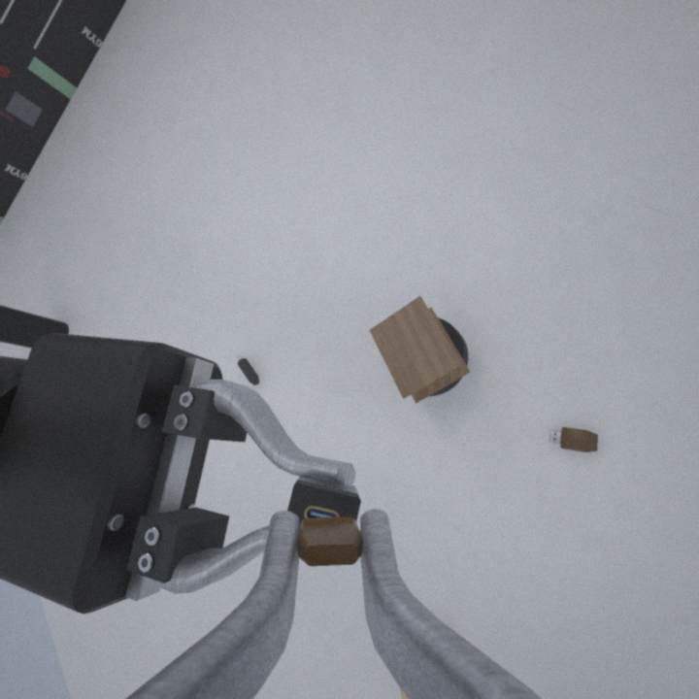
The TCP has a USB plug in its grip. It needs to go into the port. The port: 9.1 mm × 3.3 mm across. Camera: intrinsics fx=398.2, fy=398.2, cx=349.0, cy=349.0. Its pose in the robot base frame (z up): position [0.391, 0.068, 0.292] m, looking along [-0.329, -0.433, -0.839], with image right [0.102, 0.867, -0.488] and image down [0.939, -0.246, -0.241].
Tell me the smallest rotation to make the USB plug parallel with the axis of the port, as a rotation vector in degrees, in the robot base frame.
[2, -1, 0]
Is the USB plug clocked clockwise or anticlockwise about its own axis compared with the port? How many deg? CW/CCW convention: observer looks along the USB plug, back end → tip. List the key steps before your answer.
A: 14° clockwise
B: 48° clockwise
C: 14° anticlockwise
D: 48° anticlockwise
Across its tip, its midline runs from [313, 522] to [342, 521]
Matched to the port, that would run from [313, 518] to [342, 524]
So it's rolled about 14° anticlockwise
=> C
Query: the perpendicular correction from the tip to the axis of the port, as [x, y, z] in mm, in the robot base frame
[-0.5, -1.4, 0.9]
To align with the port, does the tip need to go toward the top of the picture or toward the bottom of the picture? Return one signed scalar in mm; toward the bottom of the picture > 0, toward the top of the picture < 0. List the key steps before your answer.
Tip at [327, 521], port at [321, 516]
Gap along the axis ≈ 5.0 mm
Pushed straight in, it lands at [328, 517]
Its miss has a component of 1.1 px toward the bottom of the picture
Scale that way ≈ 3.67 px/mm
Offset = 1.1 / 3.67 = 0.3 mm
=> -0.3
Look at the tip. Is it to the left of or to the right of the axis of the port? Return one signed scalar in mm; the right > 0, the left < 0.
1.8
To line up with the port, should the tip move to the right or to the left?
Left
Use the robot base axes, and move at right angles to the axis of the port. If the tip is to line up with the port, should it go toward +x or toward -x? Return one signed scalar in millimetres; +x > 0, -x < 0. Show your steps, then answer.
Move to the right ≈ -1.8 mm, along [0.10, 0.85, -0.52]
Move toward the bottom of the picture ≈ -0.3 mm, along [0.98, -0.16, -0.08]
x: -1.8 × 0.1 + -0.3 × 0.98 = -0.5 mm
=> -0.5
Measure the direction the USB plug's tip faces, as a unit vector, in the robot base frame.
[-0.17, -0.54, -0.83]
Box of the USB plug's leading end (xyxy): [313, 516, 342, 526]
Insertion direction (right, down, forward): [-0.04, 0.19, 0.98]
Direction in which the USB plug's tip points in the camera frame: [-0.08, 0.18, 0.98]
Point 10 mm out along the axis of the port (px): [320, 525]
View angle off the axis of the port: 12°
